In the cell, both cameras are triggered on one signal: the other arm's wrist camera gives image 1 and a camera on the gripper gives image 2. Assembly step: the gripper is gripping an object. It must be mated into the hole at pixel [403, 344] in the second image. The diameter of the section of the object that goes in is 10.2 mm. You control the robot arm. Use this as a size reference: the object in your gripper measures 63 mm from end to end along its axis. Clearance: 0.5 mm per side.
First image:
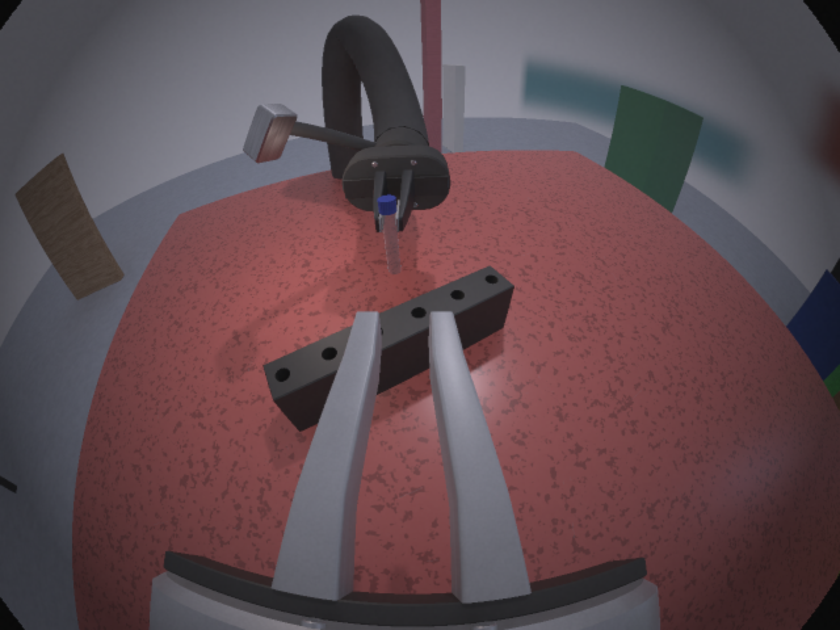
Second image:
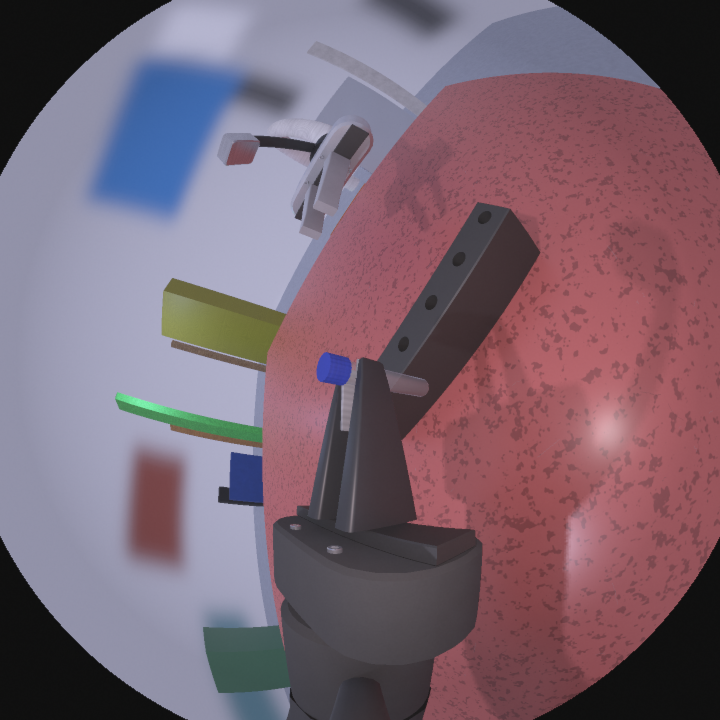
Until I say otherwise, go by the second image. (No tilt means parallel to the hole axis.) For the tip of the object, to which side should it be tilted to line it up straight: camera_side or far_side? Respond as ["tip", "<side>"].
["tip", "camera_side"]
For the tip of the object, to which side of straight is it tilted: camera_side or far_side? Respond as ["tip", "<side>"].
["tip", "far_side"]
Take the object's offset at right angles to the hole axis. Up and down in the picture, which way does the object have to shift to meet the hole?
Up
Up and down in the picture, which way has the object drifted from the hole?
Down
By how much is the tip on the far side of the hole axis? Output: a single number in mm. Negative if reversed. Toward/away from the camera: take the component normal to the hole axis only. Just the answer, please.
-37.7
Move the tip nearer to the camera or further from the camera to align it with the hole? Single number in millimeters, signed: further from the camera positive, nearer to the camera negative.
37.7
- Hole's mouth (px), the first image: (418, 312)
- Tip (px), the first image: (394, 271)
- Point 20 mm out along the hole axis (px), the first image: (418, 292)
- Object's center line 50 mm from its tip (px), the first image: (388, 215)
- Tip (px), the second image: (422, 388)
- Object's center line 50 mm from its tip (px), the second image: (349, 372)
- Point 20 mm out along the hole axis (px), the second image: (381, 335)
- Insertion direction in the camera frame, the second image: [0.82, 0.25, 0.51]
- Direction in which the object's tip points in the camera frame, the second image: [0.81, 0.22, 0.55]
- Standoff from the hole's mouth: 7.1 mm
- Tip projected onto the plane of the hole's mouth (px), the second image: (430, 390)
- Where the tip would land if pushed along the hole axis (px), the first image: (395, 277)
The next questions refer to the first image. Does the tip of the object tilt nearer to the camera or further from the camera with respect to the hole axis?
Nearer
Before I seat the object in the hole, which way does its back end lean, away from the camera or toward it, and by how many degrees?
Away from the camera, by 3 degrees.
